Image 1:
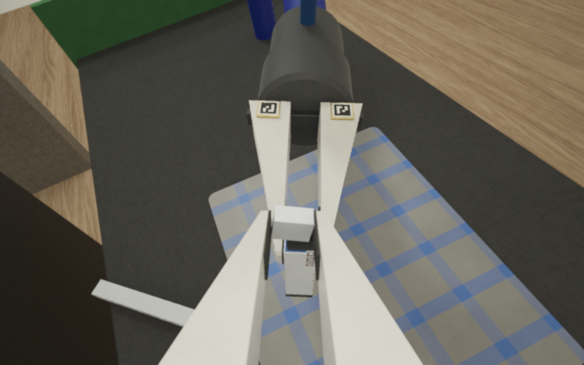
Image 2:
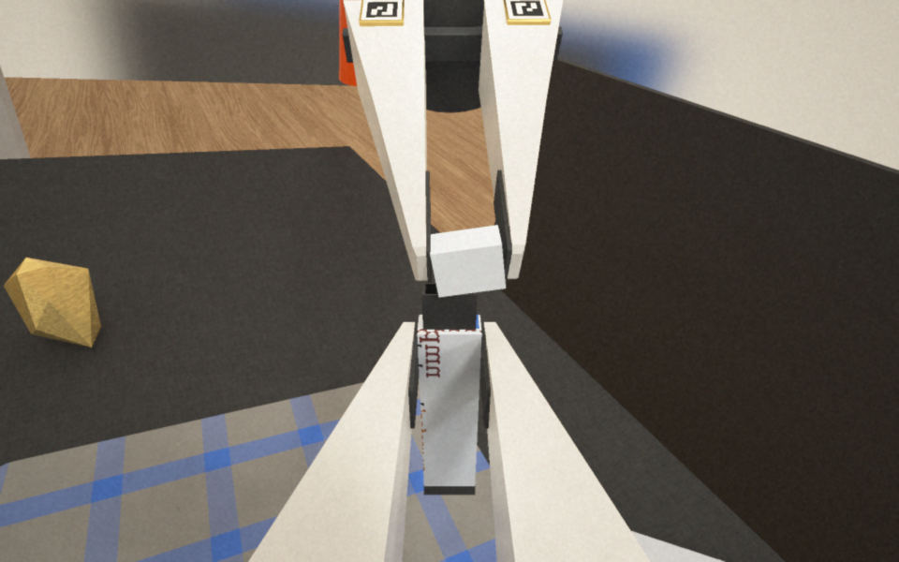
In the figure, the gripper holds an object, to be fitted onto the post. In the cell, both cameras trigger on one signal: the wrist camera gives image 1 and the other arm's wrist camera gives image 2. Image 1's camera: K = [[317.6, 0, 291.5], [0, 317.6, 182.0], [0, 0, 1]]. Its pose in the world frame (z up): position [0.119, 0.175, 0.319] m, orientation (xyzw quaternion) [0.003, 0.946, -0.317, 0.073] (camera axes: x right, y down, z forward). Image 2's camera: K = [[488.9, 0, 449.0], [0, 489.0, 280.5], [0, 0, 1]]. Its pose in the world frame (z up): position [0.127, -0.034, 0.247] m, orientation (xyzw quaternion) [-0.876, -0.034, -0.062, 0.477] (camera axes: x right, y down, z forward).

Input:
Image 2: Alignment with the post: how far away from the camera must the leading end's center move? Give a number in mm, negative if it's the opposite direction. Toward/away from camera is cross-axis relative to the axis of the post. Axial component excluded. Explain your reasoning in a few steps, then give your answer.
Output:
Image 2: leading end at (471, 282), post at (449, 288)
Image 1: leading end at (289, 232), post at (302, 234)
Let g be the gap along the axis, d the offset away from image 2's camera, and s the offset to the right in image 2
s ≈ 6.7 mm
In image 2 it looks 1.8 mm out along the axis: 0.84 g + 0.54 d - 0.01 s = 1.8
In image 1 it looks 0.7 mm out along the axis: 0.45 g - 0.89 d = 0.7
Solving: g = 2.1 mm, d = 0.3 mm
=> -0.3
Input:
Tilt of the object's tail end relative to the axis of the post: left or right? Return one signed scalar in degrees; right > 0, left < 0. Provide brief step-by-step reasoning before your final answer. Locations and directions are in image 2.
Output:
Leading end at (471, 282)
10 mm back along its center line: (467, 257)
If it were straight, that would be at (471, 254)
The difference has a component of 4.7 px left
At about 3.36 px/mm, that's 4.7 / 3.36 = 1.4 mm
Its tail end leans asin(1.4 / 10) = 8° that way, so its leading end points right
=> -8
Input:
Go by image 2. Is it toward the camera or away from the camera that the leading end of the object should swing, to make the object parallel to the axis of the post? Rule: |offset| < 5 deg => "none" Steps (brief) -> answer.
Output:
Leading end at (471, 282)
10 mm back along its center line: (467, 257)
If it were straight, that would be at (471, 254)
The difference has a component of 2.0 px toward the camera
At about 1.64 px/mm, that's 2.0 / 1.64 = 1.2 mm
Its tail end leans asin(1.2 / 10) = 7° that way, so its leading end points away from the camera
=> toward
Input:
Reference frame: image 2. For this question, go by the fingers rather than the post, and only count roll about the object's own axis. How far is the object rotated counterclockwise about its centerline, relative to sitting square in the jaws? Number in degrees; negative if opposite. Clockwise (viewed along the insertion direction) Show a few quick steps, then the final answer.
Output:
Across its leading end, its midline runs from (438, 287) to (503, 278)
Square in the fingers, that would run from (438, 287) to (503, 278)
So it's rolled about 0°
=> 0
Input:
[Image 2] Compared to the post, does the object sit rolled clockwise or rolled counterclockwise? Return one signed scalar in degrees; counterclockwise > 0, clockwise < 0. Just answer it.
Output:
2
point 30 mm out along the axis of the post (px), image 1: (303, 205)
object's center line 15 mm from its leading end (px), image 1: (294, 216)
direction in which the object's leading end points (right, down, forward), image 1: [-0.15, 0.67, 0.73]
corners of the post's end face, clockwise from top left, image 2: (422, 282), (476, 282), (477, 294), (421, 294)
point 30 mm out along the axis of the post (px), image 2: (449, 198)
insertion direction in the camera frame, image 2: [0.00, 0.85, 0.53]
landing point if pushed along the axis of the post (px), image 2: (471, 288)
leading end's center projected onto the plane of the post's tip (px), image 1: (289, 234)
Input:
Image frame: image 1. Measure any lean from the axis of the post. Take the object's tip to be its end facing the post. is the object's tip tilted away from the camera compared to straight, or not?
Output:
no
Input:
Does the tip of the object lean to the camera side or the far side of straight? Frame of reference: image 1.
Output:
It leans to the camera side, by 7°.
